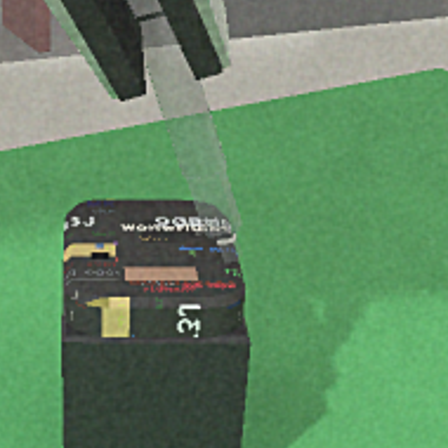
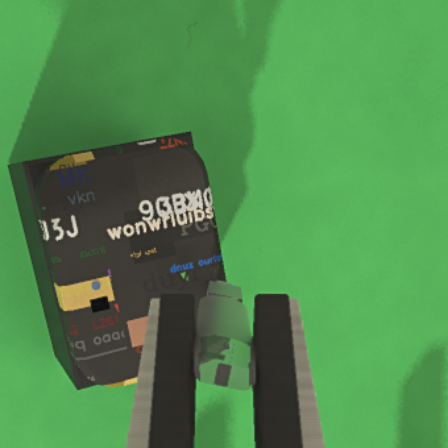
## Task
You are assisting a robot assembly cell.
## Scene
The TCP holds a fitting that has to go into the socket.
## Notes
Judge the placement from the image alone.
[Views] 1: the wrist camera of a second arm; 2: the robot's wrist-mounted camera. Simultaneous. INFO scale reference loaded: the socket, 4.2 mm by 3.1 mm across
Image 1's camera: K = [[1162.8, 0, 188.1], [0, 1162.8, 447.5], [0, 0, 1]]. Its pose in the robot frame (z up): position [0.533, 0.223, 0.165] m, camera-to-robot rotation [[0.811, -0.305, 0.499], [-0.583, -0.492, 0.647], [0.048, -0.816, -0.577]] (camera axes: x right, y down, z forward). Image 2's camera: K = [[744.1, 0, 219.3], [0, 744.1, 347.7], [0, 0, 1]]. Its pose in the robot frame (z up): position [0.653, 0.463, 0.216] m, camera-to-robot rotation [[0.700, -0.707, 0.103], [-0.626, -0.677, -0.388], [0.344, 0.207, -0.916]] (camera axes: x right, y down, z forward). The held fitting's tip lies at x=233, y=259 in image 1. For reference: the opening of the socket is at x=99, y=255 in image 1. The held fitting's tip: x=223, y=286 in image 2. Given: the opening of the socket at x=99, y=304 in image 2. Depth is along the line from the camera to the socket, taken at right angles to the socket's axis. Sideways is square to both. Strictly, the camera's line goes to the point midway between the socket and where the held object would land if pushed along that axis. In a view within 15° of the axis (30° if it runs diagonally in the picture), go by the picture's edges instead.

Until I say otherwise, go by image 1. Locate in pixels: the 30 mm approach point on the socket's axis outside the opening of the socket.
x=100, y=123

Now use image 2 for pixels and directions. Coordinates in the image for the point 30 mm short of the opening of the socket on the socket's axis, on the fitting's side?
x=131, y=328

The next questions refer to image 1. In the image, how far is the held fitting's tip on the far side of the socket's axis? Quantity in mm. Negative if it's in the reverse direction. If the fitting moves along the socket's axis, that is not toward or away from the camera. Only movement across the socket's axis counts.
-0.3

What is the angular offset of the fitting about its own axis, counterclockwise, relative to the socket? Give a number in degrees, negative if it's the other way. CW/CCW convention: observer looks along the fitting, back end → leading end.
-22

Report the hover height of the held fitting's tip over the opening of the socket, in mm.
0.9

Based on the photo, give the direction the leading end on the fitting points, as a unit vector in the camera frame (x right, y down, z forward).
[0.30, 0.77, 0.56]

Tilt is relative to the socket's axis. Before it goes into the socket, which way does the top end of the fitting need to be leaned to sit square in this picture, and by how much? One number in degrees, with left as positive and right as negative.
-20°

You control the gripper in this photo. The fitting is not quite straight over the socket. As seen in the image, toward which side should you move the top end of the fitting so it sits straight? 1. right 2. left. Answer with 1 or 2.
1

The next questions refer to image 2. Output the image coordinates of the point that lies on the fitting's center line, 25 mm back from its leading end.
x=223, y=309

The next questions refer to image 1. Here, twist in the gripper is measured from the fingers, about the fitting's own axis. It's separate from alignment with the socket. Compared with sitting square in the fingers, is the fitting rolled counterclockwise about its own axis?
no

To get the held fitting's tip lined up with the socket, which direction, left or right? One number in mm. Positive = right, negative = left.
-29.5

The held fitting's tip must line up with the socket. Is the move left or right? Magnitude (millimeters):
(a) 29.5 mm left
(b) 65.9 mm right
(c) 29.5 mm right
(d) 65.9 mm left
a

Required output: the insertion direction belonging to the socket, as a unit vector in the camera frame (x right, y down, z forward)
[-0.05, 0.82, 0.58]

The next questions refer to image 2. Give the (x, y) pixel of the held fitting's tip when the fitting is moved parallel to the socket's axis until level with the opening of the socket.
x=221, y=286

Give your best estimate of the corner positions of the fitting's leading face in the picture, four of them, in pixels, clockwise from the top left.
x=216, y=279, x=231, y=283, x=229, y=293, x=214, y=290

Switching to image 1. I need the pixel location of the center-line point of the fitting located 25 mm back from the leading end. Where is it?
x=200, y=155

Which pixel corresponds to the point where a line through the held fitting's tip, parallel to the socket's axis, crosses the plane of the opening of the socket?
x=233, y=262

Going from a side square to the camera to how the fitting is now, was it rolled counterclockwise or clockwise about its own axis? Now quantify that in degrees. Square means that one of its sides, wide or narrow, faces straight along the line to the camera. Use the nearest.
Hard to tell from this view: probably between 53° clockwise and 13° counterclockwise. I'd look again from closer, or from another side.

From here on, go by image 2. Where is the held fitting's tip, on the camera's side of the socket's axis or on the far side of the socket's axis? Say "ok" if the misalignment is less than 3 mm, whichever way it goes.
far side

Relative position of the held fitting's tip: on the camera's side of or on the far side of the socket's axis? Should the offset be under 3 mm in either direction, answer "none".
far side
